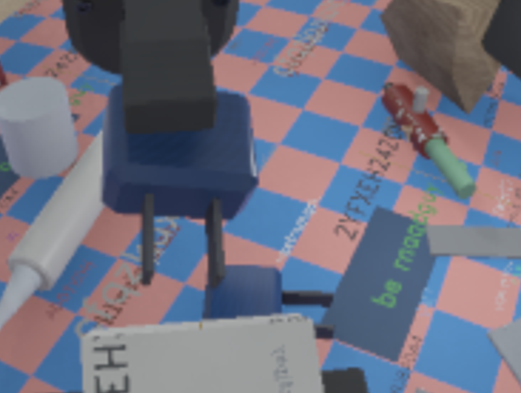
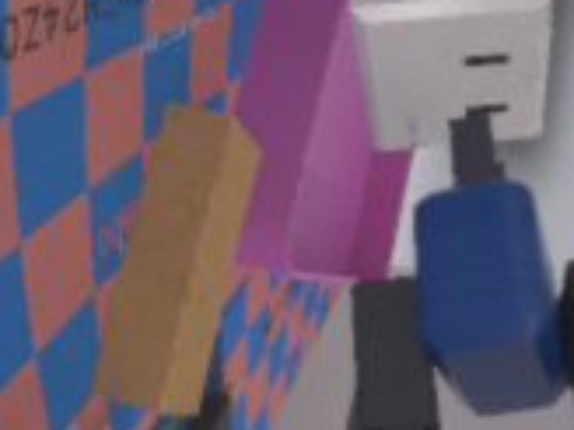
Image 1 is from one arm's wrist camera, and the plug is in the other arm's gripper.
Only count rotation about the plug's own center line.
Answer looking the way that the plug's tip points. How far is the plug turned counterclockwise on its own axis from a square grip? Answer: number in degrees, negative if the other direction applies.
11
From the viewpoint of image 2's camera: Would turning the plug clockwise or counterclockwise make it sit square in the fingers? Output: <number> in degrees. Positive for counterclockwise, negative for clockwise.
-11
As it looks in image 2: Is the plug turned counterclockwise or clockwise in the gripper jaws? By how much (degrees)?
11° counterclockwise
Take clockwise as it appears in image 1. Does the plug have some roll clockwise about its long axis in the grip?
Yes
